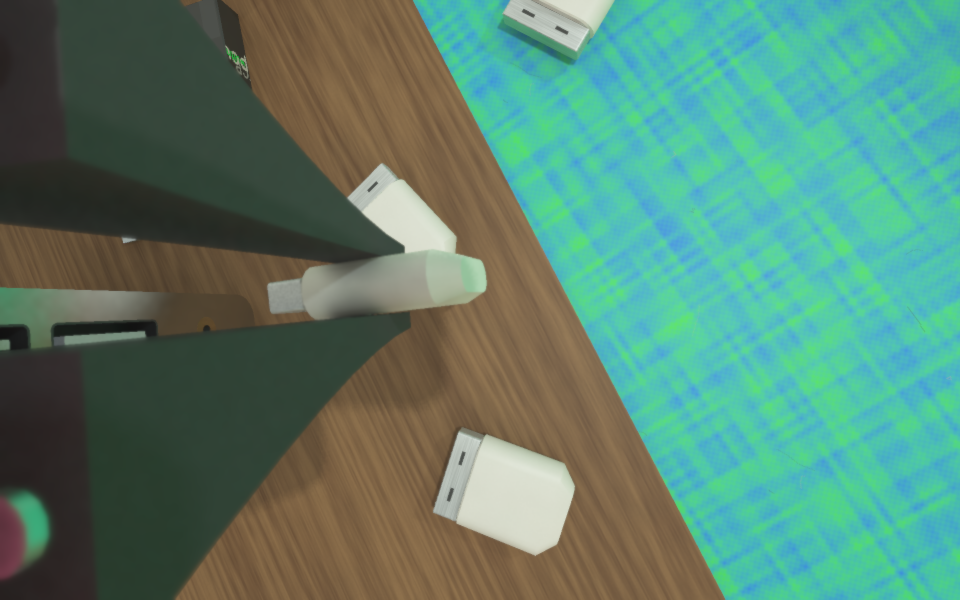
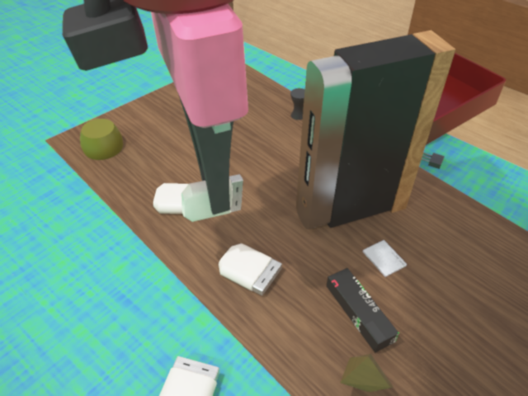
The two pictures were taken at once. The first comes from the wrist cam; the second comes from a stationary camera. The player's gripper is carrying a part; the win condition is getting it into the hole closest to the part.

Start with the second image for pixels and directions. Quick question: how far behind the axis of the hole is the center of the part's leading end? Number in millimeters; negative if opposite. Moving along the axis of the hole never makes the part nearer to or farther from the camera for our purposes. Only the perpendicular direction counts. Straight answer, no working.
-3.6

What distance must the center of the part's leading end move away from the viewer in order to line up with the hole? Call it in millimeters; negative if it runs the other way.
3.6

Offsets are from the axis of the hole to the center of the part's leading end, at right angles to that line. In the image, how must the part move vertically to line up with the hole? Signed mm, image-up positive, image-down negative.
+4.7 mm

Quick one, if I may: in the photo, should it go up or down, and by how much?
Up, 4.7 mm

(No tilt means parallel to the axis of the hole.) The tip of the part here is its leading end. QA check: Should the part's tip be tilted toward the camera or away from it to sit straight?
The tip should be tilted 5° toward the camera.

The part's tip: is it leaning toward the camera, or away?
away

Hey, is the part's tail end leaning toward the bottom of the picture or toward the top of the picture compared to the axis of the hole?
Up

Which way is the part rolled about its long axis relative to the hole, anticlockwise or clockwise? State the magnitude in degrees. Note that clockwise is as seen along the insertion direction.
Anticlockwise, 1°
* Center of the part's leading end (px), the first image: [307, 297]
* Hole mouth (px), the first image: [110, 337]
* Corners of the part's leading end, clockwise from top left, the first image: [266, 282], [338, 283], [340, 309], [269, 314]
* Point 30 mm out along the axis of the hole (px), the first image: [203, 328]
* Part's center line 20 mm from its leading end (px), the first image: [374, 288]
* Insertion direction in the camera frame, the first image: [-0.98, 0.09, 0.17]
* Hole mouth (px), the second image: [307, 169]
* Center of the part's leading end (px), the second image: [240, 192]
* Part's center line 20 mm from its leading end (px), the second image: [216, 197]
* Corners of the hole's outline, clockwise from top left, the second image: [306, 150], [311, 156], [308, 186], [304, 180]
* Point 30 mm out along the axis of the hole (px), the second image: [274, 177]
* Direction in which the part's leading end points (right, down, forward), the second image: [0.92, -0.21, 0.33]
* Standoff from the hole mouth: 61.4 mm
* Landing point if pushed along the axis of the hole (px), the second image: [310, 174]
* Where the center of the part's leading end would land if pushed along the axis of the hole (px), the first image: [111, 316]
